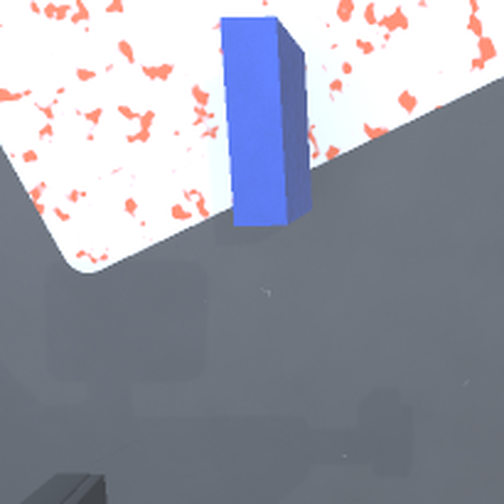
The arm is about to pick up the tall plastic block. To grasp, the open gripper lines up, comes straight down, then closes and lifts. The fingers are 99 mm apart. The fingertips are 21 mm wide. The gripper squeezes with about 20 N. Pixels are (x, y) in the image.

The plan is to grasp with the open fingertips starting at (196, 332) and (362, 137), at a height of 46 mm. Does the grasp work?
No
